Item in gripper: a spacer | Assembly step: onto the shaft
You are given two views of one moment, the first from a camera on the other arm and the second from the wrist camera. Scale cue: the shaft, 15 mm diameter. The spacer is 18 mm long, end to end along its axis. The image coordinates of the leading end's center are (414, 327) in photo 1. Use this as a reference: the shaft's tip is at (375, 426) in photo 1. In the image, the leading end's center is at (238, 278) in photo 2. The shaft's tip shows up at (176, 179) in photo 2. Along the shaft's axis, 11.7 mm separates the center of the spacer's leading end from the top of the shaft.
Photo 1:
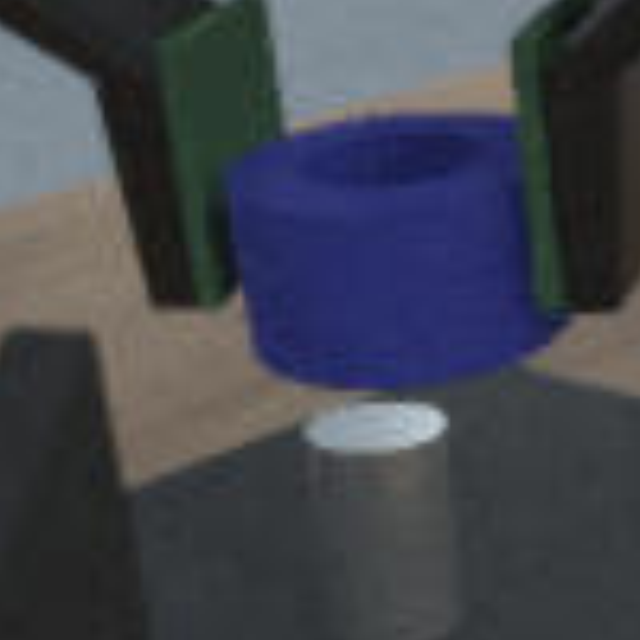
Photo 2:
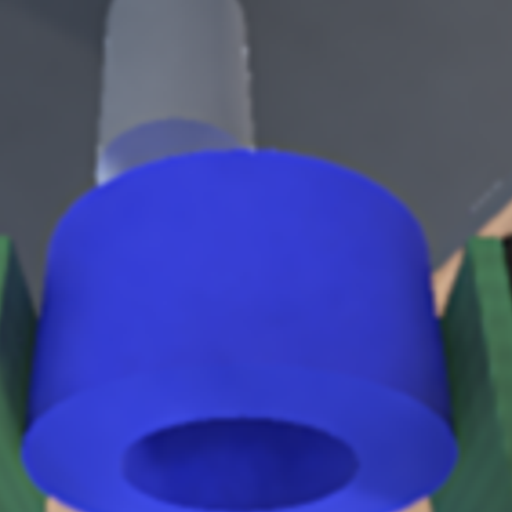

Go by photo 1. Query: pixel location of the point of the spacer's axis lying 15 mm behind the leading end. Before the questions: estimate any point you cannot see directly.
(395, 190)
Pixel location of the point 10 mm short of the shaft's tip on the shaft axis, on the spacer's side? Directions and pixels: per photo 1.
(368, 337)
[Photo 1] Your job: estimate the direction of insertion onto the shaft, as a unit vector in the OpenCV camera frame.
[0.02, 0.93, 0.37]
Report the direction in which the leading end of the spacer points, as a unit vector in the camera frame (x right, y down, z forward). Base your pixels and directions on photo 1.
[0.07, 0.91, 0.42]
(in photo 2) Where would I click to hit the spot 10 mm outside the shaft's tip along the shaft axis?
(176, 259)
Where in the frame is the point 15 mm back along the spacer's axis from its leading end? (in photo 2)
(238, 431)
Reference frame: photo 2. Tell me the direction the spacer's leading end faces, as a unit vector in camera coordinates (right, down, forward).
[0.00, -0.85, 0.53]
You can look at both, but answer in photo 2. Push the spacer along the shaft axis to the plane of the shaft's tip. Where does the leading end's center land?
(233, 183)
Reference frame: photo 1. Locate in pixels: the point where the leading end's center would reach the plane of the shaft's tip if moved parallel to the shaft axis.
(421, 431)
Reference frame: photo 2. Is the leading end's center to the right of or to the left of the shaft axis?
right
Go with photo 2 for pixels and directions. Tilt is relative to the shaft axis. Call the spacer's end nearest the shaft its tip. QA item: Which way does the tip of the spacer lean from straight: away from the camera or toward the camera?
The tip leans 4° toward the camera.
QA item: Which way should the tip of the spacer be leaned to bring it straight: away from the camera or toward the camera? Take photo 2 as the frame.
The tip should be leaned 4° away from the camera.
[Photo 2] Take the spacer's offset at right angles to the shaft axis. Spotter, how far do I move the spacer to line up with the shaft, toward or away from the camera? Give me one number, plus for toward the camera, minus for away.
+0.8 mm
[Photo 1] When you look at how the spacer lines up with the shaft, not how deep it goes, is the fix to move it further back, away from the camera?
Yes
